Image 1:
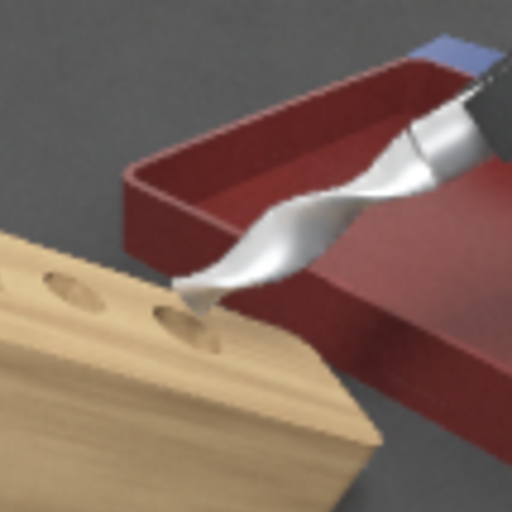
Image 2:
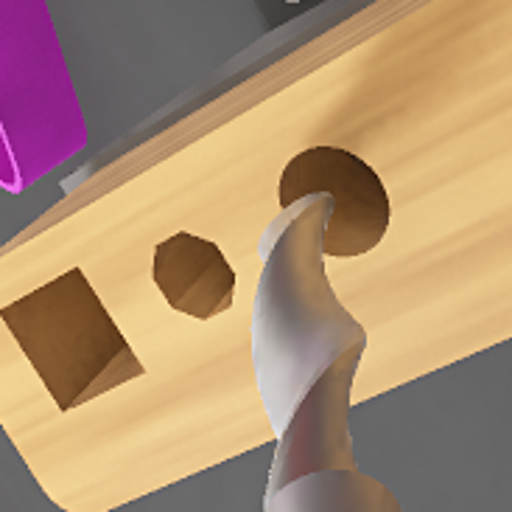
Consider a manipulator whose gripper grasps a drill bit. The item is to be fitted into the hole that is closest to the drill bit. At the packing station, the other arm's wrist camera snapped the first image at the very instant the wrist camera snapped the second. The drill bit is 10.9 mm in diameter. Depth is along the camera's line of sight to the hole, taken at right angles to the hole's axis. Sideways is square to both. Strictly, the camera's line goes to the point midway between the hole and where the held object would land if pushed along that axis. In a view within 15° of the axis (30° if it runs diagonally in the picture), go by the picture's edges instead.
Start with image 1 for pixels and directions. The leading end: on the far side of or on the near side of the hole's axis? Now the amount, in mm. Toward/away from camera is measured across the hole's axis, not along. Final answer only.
0.9 mm to the near side

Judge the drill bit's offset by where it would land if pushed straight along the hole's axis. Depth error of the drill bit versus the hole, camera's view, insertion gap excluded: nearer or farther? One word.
nearer

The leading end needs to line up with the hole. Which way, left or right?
Right

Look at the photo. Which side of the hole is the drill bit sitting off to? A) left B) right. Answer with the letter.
A

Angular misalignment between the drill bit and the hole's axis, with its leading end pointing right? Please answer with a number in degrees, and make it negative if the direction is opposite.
-25.6

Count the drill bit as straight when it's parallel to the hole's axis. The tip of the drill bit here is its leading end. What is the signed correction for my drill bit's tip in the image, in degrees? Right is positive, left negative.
25.6°
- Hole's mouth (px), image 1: (188, 329)
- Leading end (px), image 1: (188, 298)
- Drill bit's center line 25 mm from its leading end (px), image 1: (316, 221)
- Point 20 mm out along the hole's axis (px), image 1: (249, 231)
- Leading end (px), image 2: (296, 225)
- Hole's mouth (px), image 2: (333, 202)
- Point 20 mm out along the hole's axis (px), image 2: (262, 292)
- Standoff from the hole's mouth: 5.0 mm
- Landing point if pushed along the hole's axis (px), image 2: (312, 205)
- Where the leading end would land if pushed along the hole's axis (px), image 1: (174, 322)
